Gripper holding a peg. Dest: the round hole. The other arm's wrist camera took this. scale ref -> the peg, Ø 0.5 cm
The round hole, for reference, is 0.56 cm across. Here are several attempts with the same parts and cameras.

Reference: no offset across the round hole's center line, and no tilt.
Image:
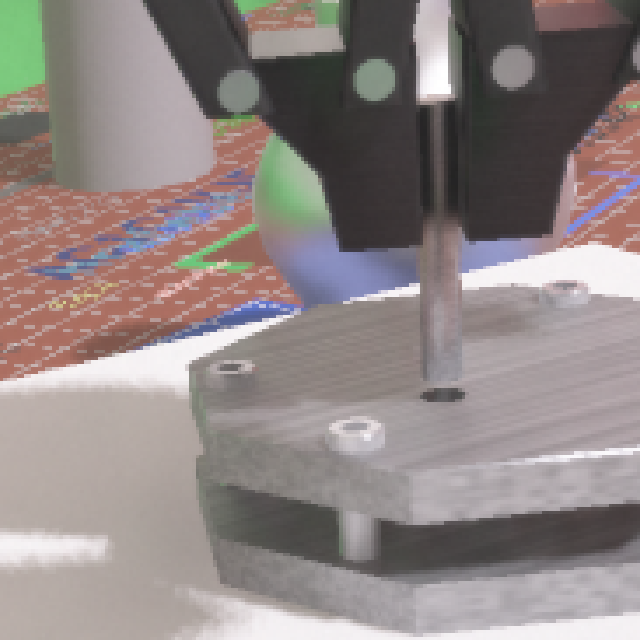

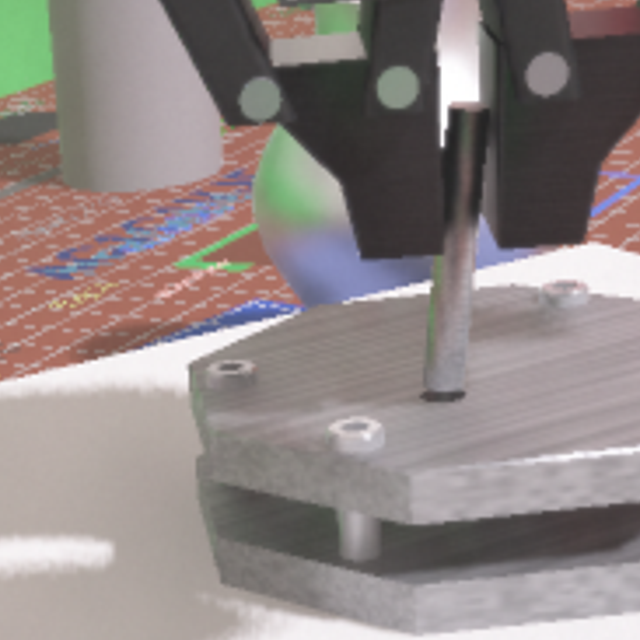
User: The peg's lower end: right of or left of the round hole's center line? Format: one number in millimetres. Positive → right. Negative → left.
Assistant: 0.0
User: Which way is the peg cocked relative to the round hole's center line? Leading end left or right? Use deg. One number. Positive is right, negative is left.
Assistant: -6
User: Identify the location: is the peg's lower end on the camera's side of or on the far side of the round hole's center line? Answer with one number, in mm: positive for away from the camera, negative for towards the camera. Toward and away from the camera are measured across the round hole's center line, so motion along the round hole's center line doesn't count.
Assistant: -1.5

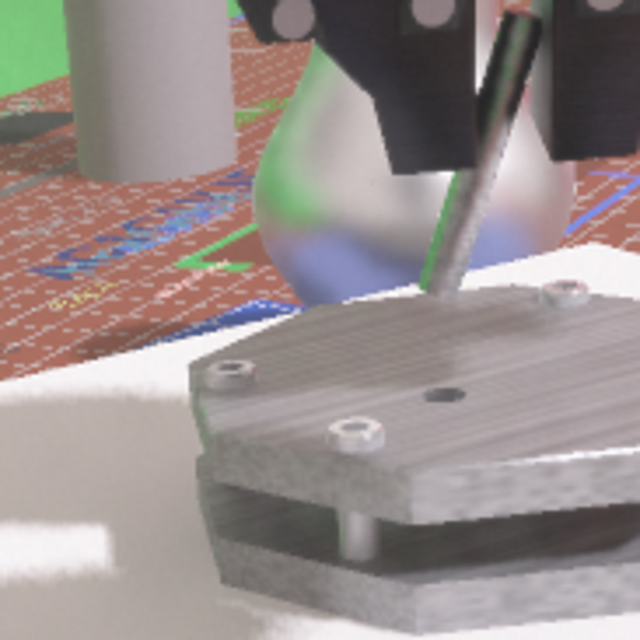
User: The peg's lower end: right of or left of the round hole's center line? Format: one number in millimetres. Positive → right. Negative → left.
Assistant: -0.3
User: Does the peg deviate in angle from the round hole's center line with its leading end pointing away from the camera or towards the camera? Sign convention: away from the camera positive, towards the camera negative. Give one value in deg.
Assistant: 0
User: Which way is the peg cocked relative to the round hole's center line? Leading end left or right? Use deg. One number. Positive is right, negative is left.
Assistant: -19
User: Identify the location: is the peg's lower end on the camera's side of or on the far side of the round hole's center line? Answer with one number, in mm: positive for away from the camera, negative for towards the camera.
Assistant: 2.1

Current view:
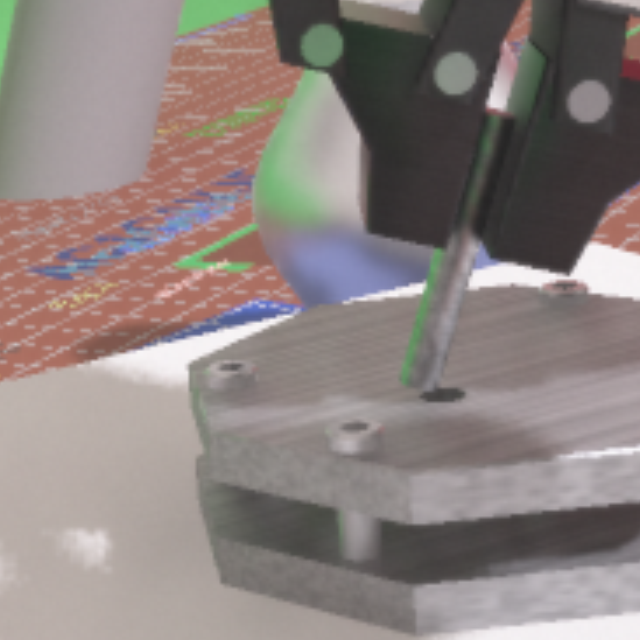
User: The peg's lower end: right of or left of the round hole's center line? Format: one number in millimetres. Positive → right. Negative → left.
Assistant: -2.9
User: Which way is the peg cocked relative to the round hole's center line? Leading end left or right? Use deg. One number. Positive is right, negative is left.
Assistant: -17
